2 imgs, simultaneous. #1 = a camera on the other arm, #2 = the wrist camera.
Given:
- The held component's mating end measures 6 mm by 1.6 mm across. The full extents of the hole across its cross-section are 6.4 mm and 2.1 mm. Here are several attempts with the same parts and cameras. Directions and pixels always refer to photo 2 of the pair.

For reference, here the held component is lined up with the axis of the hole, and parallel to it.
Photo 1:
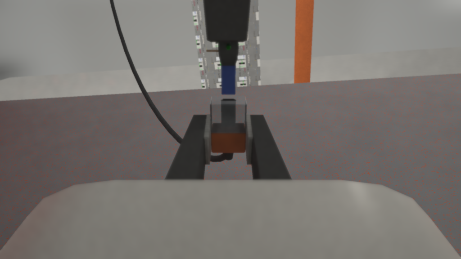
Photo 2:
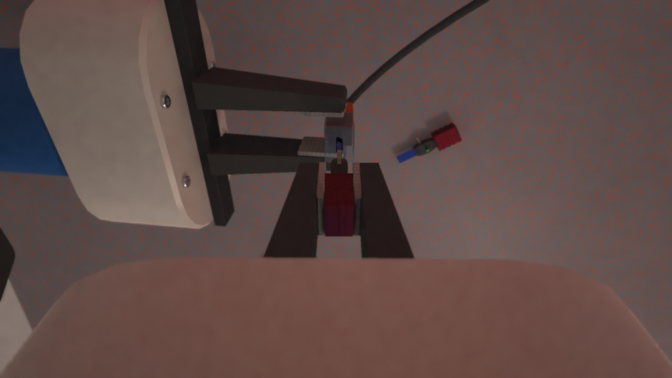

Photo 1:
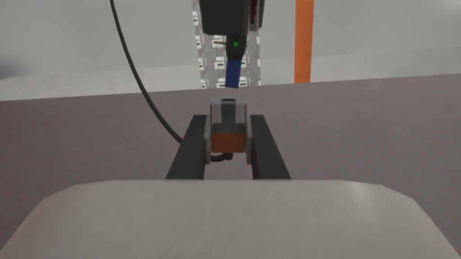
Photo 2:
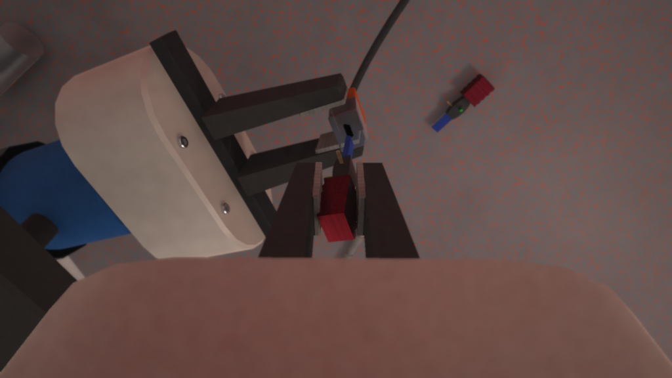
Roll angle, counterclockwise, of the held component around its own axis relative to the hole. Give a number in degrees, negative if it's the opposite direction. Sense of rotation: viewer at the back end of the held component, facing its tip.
-3

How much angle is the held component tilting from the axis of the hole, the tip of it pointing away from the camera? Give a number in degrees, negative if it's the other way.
-7
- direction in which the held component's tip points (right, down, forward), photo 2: [0.13, -0.65, 0.75]
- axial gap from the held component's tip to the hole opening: 5.6 mm
